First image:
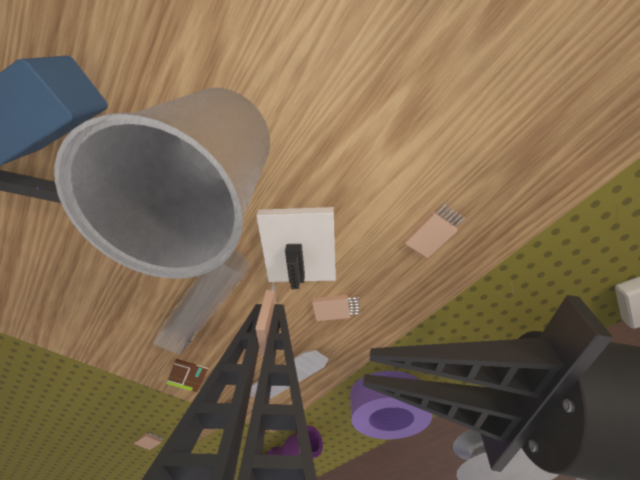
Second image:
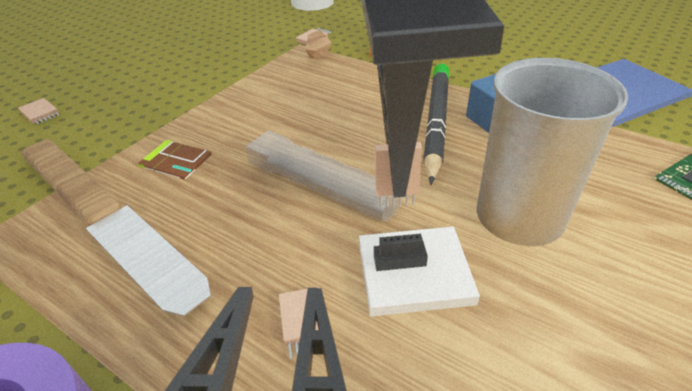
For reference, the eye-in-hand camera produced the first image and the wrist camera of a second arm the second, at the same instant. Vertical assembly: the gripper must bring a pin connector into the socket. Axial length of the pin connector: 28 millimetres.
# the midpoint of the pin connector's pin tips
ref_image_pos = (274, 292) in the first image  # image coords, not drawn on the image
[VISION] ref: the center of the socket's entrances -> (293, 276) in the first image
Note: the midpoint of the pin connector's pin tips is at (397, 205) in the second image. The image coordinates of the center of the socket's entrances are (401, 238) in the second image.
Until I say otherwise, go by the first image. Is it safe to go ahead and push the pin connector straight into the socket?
Not yet. Twist the pin connector 3 degrees counterclockwise, as seen from its back end. Move the pin connector 0.75 cm right and 0.25 cm closer to the camera. Then slide it straight in.
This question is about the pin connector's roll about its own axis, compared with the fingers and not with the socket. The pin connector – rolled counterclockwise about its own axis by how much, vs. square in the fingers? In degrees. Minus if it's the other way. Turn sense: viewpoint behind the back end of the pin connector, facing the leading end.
0
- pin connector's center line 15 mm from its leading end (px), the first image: (268, 317)
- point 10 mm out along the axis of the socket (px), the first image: (291, 290)
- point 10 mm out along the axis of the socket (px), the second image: (402, 220)
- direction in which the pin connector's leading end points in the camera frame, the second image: [0.05, 0.76, 0.64]
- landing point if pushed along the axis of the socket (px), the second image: (396, 224)
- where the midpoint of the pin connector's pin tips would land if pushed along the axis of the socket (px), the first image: (277, 278)
